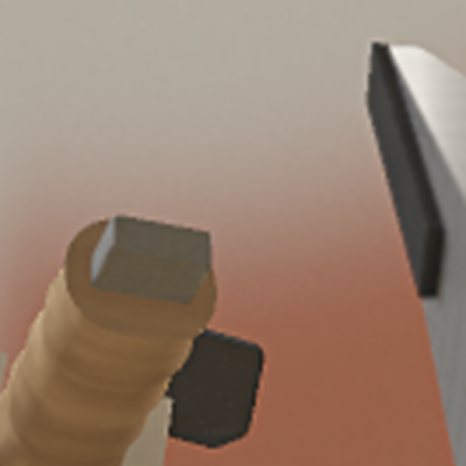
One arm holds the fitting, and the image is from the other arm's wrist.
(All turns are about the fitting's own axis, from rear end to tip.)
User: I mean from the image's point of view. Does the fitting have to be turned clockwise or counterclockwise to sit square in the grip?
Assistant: clockwise
